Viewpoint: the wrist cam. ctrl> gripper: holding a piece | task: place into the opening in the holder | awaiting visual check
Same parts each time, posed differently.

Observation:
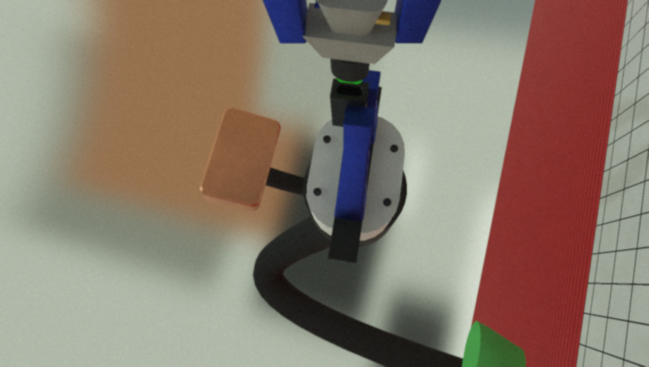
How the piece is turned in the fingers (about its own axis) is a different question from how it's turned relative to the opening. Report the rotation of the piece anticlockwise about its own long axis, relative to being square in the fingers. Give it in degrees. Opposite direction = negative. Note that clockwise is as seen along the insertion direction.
-8
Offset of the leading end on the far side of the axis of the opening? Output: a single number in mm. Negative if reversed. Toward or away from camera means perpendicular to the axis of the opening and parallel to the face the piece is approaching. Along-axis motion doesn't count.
0.0
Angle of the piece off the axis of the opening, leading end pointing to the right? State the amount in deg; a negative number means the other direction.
0
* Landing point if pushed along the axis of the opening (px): (349, 89)

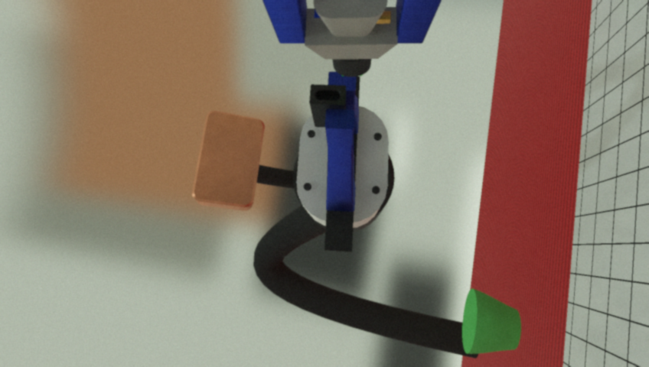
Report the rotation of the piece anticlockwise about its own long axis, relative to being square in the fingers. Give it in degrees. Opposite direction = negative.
0
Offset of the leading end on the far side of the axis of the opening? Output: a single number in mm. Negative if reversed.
2.8
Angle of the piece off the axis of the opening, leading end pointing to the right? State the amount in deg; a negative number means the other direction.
2
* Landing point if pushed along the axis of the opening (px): (351, 86)

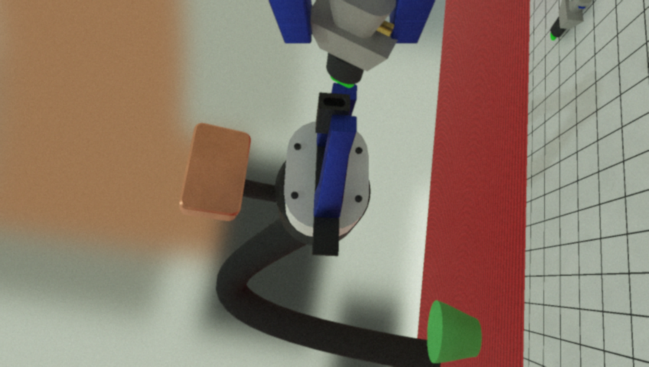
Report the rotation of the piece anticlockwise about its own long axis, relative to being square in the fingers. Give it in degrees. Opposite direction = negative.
-25
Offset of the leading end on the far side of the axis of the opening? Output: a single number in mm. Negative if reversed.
-8.3
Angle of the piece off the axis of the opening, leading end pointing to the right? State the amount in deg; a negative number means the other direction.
0
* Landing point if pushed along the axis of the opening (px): (333, 119)

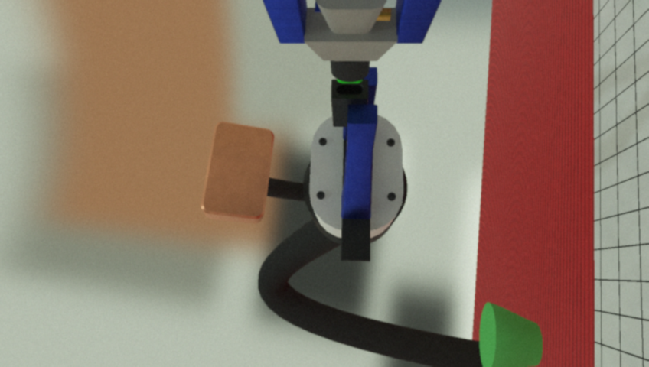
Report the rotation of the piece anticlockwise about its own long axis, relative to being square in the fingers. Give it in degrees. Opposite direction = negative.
0
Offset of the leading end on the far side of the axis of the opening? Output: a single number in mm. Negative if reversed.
0.0
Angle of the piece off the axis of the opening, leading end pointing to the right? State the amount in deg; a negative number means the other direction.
0
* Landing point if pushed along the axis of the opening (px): (349, 88)

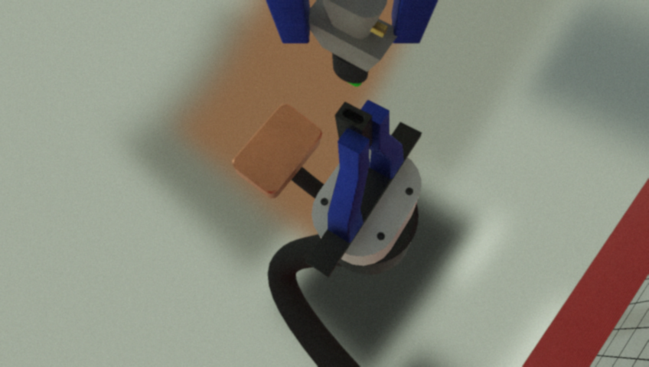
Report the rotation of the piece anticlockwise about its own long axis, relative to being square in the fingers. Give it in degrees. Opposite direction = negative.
-32
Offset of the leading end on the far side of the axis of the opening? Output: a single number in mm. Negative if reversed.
0.1
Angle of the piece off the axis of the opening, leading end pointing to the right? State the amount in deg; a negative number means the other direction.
-3
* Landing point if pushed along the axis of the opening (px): (353, 115)

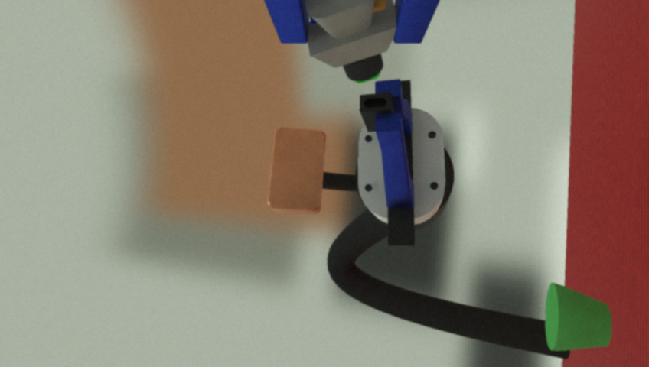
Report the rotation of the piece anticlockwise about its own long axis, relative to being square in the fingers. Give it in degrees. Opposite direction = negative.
12
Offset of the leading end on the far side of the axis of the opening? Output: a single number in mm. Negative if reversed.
-4.3
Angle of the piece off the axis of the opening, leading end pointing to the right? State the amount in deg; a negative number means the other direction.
1
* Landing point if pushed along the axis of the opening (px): (377, 111)

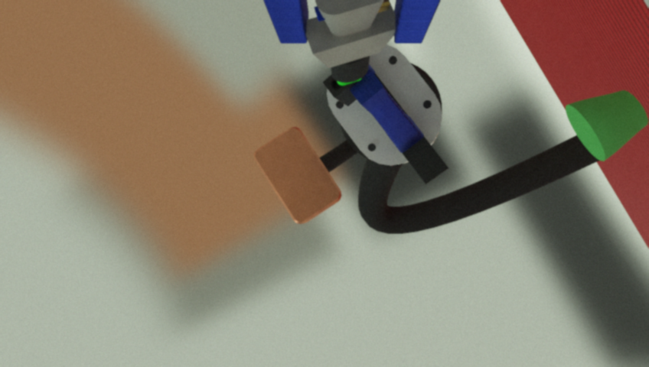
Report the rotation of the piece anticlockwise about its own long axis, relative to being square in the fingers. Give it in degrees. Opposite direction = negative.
20
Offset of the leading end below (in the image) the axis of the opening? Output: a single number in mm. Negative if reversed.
2.9
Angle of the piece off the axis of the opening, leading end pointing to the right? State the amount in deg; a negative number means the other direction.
-12
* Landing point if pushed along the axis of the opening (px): (356, 85)

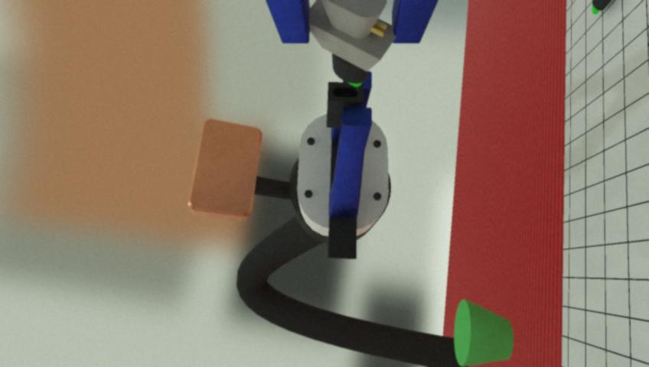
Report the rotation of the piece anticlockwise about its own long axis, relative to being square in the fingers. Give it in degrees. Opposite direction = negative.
-31
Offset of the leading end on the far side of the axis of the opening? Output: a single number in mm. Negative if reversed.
-1.5
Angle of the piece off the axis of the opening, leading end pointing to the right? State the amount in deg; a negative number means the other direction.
4
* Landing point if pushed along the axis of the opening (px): (347, 95)
